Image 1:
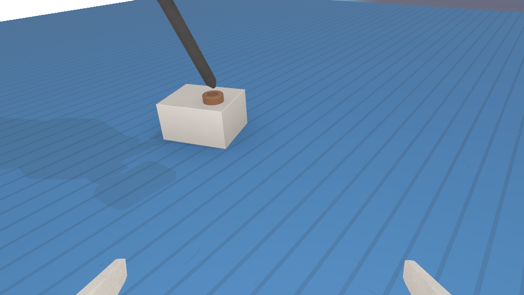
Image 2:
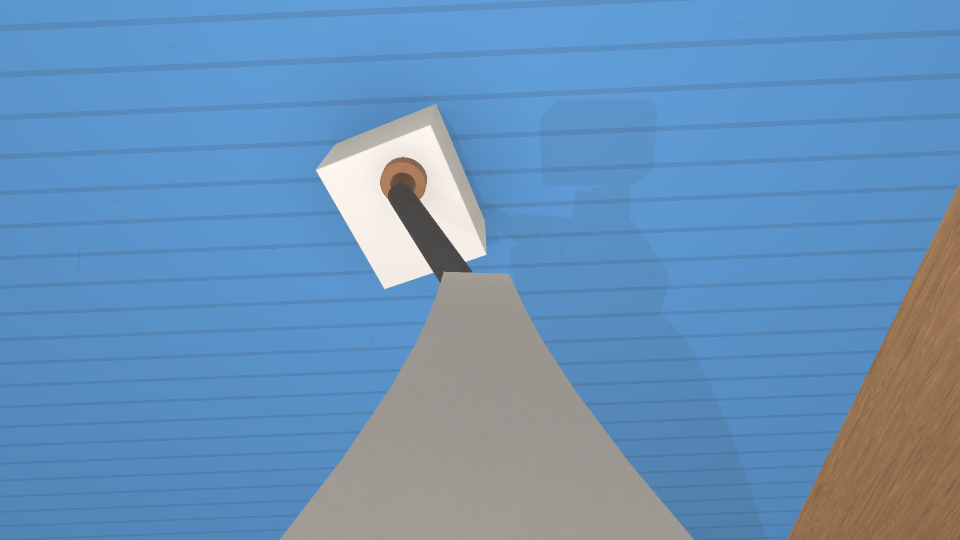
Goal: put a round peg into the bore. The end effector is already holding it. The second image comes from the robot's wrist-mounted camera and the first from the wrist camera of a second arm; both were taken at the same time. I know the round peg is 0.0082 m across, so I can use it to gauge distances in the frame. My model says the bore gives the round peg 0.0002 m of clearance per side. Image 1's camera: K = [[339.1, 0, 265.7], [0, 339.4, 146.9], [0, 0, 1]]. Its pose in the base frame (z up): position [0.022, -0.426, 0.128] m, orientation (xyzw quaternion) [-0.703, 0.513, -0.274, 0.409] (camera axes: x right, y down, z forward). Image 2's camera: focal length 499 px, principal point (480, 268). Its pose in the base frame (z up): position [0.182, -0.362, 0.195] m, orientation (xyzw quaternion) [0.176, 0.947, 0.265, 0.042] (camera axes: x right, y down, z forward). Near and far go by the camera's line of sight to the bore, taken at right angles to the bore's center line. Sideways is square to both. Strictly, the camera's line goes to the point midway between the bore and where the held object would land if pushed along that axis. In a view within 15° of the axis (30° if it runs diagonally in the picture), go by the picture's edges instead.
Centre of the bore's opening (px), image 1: (212, 94)
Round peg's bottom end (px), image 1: (213, 87)
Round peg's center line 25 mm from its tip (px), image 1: (197, 58)
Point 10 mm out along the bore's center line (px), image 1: (211, 80)
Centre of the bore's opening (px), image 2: (402, 184)
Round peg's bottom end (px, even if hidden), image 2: (396, 189)
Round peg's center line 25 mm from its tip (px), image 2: (419, 223)
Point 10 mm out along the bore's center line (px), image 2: (399, 196)
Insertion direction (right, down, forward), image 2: [-0.01, -0.52, 0.86]
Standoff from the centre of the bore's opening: 5 mm
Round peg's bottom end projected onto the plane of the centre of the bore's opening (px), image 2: (398, 183)
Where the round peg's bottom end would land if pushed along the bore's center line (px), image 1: (214, 93)
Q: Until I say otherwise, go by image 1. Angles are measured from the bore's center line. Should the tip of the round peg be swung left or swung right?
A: It should be swung left.
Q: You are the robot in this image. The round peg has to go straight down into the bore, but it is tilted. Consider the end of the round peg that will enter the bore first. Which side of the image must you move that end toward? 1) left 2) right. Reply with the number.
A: 1
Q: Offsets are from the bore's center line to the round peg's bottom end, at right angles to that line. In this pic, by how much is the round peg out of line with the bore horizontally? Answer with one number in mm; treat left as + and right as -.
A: -2 mm
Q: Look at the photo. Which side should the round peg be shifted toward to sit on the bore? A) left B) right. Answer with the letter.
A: A
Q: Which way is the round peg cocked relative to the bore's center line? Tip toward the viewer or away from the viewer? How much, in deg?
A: Away, 13 degrees
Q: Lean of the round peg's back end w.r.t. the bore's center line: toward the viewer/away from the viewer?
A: Toward
